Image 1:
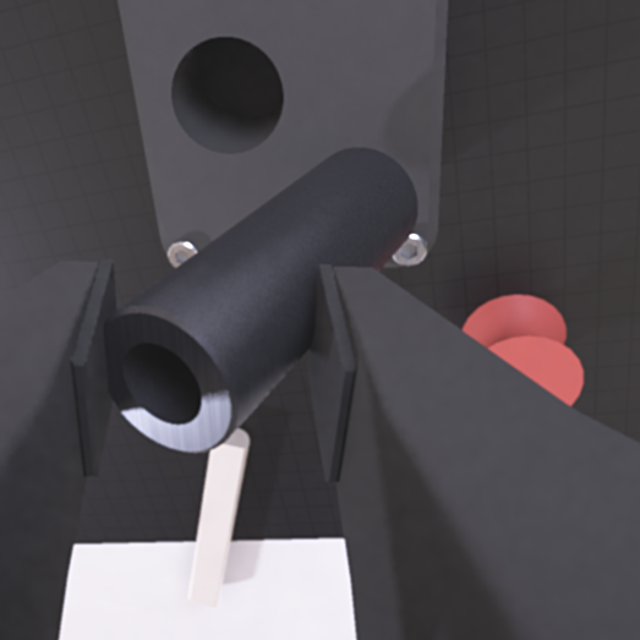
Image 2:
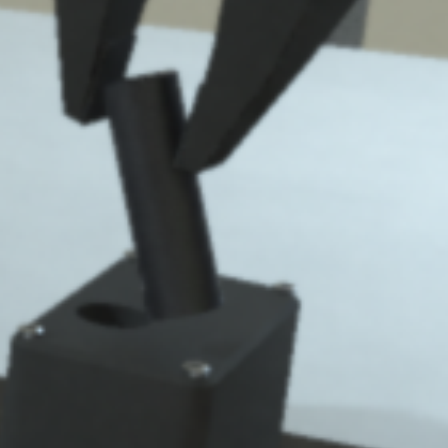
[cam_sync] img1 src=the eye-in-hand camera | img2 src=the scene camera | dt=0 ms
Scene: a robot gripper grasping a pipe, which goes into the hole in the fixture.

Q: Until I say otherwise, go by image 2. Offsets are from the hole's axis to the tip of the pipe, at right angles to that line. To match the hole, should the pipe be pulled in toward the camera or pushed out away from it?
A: Pushed out

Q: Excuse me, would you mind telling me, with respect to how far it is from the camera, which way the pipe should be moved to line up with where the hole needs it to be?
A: Farther from the camera

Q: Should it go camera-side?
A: No.

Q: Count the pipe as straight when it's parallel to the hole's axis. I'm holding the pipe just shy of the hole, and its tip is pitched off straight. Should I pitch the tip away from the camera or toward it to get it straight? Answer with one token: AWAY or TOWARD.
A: AWAY

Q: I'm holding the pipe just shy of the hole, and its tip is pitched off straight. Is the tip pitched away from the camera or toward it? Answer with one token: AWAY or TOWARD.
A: TOWARD

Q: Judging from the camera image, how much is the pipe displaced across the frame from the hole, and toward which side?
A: 19 mm toward the right

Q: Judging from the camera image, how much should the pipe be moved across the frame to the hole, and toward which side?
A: 19 mm toward the left

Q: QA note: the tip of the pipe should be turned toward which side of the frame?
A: Left
